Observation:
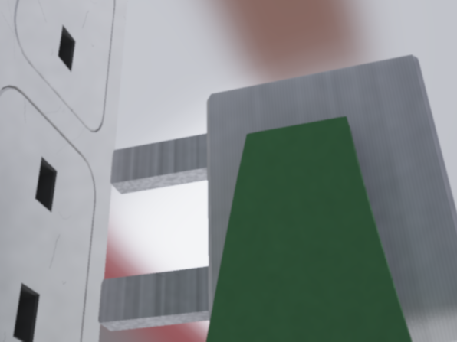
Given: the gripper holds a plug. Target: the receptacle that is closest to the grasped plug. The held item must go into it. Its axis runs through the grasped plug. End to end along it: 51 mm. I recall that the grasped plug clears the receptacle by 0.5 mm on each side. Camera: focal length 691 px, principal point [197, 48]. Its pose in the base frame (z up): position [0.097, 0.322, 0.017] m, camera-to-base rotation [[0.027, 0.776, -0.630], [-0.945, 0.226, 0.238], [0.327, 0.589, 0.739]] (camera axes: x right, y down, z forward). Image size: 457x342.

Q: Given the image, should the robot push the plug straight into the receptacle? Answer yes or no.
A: Yes. It's lined up and straight, so slide it straight in.

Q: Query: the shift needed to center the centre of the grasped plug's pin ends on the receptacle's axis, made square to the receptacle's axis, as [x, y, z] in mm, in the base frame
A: [0.0, 0.0, 0.0]

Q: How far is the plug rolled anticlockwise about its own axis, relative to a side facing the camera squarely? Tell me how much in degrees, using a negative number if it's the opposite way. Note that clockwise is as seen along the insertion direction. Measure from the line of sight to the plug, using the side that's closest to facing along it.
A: -26

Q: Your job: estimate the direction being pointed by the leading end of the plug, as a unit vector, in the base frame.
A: [-0.03, 1.00, 0.00]

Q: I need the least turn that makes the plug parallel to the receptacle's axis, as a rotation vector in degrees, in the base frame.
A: [0, 0, 0]

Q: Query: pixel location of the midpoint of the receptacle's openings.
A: [37, 245]

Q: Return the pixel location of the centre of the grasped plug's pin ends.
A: [109, 234]

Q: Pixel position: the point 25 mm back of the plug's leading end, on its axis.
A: [263, 212]

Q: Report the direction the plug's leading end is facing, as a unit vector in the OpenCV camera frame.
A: [-0.95, 0.20, 0.26]

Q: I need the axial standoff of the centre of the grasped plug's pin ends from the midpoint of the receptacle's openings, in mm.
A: 12.9

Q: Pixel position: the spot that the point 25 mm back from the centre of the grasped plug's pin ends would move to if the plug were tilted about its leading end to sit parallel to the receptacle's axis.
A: [263, 212]

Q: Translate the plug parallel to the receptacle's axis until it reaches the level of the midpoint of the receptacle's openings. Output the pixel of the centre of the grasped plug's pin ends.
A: [37, 245]
